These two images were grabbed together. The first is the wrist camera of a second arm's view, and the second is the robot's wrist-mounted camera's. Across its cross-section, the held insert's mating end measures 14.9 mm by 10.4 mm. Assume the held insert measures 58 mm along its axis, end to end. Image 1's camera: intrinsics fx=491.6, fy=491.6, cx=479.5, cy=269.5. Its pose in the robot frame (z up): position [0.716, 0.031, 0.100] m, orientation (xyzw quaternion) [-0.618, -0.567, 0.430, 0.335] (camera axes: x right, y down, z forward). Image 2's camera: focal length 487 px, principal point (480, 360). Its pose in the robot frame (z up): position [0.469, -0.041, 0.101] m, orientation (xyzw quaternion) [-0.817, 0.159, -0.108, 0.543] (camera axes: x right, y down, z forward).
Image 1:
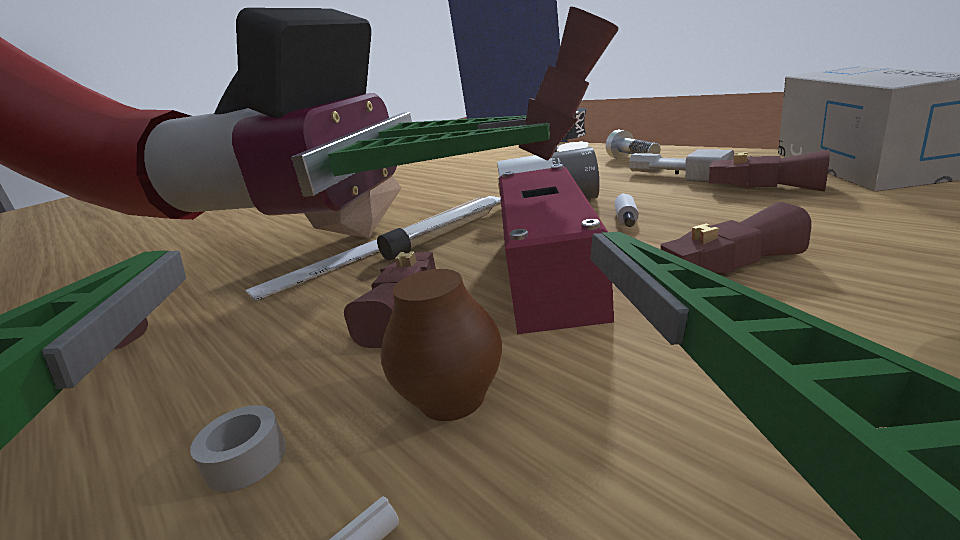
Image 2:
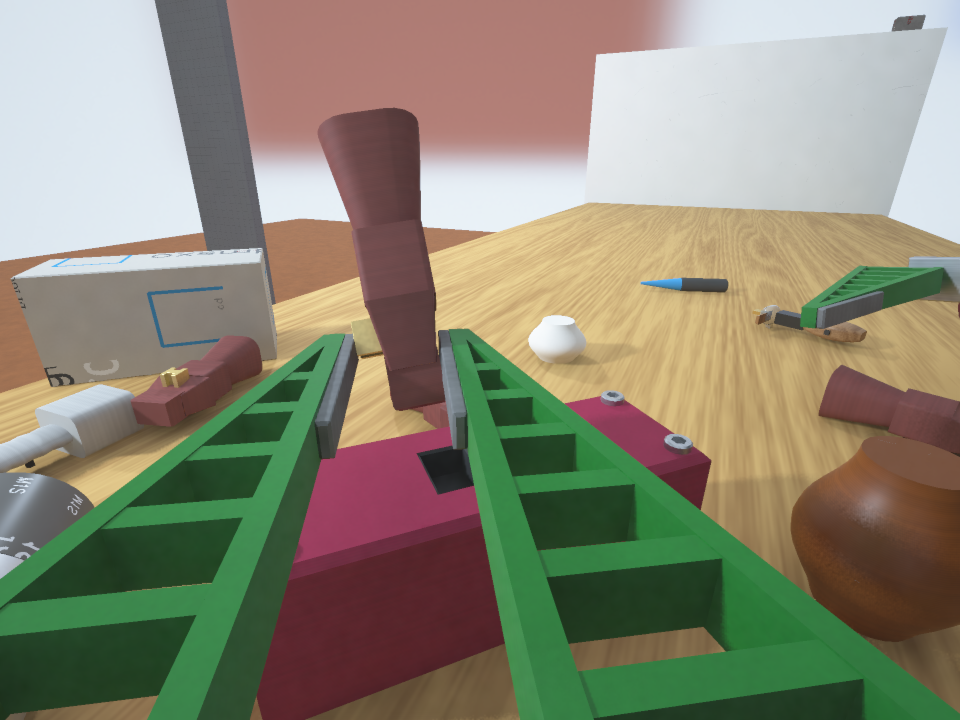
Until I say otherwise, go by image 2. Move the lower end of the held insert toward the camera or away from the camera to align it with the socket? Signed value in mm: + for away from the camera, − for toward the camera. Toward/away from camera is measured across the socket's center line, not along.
2

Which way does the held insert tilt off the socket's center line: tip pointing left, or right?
Right

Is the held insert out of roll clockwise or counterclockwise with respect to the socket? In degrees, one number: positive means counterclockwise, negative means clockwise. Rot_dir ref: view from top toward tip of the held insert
-15

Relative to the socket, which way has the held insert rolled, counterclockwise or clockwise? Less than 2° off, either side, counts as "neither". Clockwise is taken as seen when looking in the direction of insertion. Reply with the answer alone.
Clockwise

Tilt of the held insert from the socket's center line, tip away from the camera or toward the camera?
Toward

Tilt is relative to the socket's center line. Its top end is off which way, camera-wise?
Away from the camera.

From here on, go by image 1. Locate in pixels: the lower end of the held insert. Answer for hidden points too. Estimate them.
(534, 153)

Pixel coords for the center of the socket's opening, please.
(539, 192)

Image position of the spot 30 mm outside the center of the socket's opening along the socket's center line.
(532, 124)

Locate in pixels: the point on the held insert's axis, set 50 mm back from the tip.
(584, 40)

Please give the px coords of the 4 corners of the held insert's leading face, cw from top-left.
(518, 147), (522, 146), (550, 158), (547, 160)

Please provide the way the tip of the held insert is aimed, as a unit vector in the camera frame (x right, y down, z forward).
[-0.37, 0.85, 0.38]

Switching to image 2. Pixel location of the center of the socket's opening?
(451, 466)

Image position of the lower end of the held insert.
(422, 405)

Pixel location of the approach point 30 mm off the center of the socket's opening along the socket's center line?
(449, 340)

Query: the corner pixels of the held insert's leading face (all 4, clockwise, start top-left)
(395, 410), (446, 399), (445, 402), (401, 411)

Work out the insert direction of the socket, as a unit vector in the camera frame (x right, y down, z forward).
[0.00, 0.92, 0.39]

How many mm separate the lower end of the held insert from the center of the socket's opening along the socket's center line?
16 mm

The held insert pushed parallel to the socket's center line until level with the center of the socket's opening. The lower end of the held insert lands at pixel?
(425, 472)

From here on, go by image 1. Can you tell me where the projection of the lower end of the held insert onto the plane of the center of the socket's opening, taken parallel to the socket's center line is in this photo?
(538, 188)
